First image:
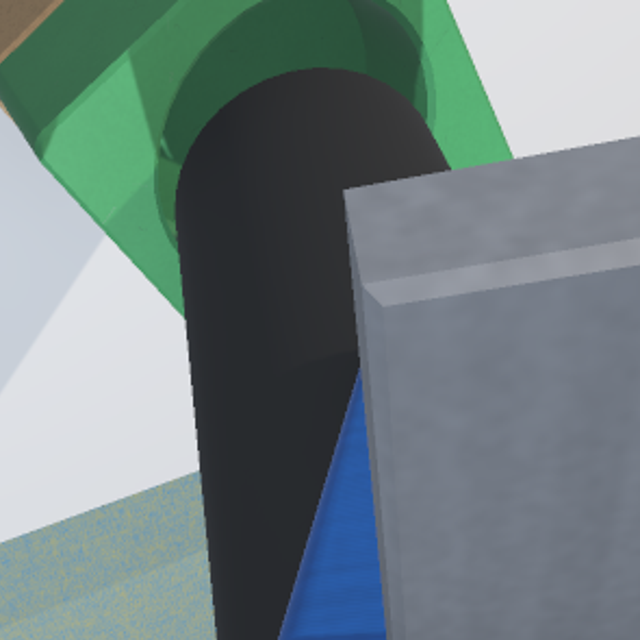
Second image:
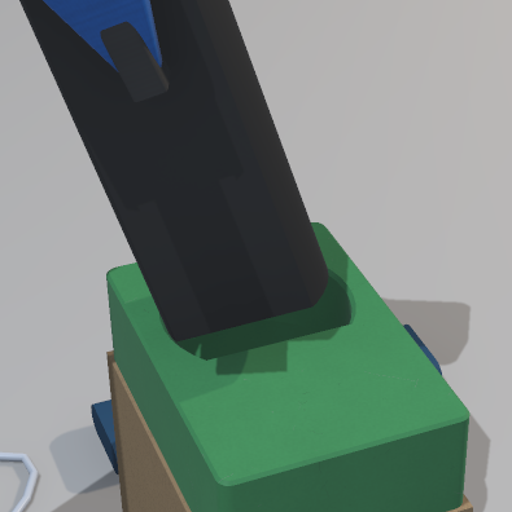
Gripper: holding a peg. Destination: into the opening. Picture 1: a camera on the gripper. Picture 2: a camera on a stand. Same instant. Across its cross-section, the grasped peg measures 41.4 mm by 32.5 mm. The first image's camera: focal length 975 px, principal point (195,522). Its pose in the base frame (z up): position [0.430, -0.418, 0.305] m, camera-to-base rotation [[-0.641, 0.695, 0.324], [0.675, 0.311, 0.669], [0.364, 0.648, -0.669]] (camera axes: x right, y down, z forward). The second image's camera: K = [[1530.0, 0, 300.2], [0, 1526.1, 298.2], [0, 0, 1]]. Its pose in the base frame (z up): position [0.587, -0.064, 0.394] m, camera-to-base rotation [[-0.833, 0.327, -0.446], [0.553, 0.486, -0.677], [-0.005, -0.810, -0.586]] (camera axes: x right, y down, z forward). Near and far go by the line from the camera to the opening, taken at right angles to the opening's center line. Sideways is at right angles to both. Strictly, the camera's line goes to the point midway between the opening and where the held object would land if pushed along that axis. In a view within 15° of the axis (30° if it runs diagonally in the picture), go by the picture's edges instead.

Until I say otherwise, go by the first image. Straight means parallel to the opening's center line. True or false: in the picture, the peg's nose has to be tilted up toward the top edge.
False
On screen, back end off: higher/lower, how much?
Lower, 13°
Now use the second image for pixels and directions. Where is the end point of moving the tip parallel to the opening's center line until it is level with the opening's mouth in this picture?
(247,318)
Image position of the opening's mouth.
(257,307)
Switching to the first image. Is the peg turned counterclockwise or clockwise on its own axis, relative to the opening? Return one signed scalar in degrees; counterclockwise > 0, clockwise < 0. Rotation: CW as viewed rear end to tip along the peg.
-23
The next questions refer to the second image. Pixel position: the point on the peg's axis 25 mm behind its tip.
(211,211)
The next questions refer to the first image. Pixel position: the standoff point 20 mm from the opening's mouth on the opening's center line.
(360,211)
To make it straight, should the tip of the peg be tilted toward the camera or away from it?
The tip should be tilted 12° toward the camera.
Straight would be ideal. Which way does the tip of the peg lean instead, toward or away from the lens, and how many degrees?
Away from the lens, 12°
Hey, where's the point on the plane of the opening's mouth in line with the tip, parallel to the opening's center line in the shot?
(289,188)
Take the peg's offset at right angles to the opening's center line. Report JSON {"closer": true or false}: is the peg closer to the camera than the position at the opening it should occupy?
{"closer": false}
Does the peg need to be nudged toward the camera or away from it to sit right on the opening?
Toward it
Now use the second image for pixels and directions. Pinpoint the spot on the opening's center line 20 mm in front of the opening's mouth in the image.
(255,239)
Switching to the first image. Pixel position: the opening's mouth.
(299,155)
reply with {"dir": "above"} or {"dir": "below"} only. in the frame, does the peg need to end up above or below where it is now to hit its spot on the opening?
{"dir": "above"}
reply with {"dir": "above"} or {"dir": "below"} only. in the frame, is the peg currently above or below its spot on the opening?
{"dir": "below"}
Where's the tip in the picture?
(307,205)
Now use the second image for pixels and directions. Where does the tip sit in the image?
(246,297)
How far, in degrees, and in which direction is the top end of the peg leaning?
17° to the left
